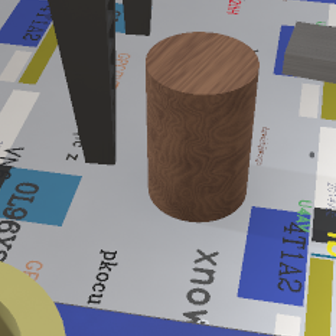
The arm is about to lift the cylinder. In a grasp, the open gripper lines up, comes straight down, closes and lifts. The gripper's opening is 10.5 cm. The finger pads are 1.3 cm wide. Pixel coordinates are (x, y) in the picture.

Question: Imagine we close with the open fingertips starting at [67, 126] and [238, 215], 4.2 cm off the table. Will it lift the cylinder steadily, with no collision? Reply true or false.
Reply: false
